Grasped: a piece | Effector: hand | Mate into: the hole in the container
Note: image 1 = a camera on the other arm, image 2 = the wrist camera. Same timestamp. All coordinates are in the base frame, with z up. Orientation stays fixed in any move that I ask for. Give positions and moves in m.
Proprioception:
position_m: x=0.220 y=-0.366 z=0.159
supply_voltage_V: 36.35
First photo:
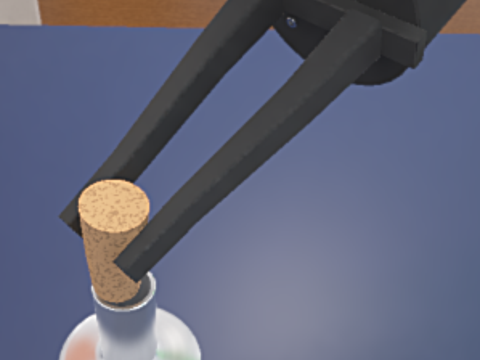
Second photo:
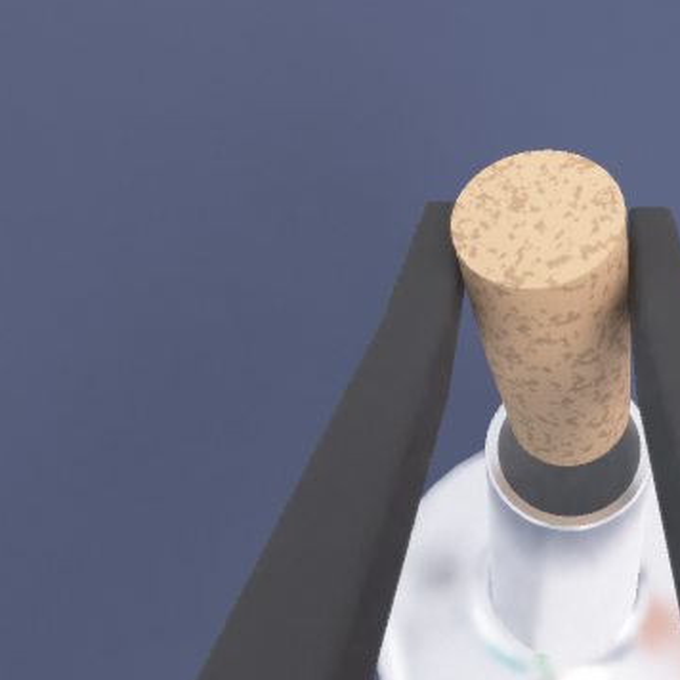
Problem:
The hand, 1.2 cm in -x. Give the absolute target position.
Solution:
x=0.208 y=-0.366 z=0.159
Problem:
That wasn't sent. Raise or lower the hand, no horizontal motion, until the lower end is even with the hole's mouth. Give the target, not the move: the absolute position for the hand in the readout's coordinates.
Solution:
x=0.220 y=-0.366 z=0.155
